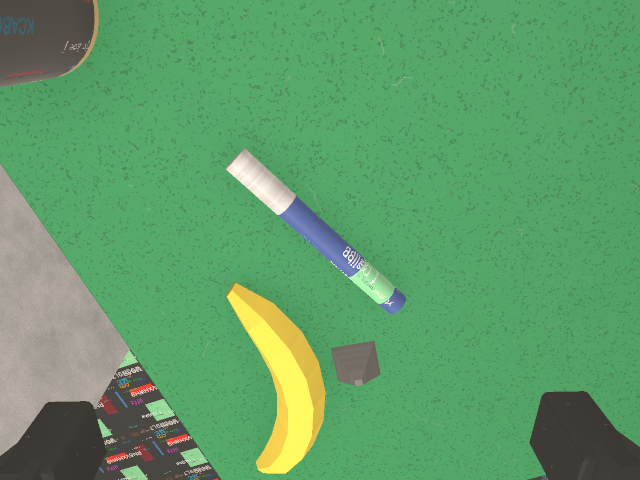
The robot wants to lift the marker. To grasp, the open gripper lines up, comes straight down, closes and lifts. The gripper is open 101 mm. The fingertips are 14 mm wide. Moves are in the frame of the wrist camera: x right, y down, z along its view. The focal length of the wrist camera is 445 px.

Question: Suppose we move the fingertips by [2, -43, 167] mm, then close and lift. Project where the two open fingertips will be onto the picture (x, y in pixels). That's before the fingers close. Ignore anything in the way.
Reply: [239, 241] and [404, 238]

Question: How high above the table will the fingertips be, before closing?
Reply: 12 mm

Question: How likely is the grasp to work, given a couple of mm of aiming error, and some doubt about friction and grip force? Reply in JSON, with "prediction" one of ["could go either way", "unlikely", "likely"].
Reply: {"prediction": "unlikely"}
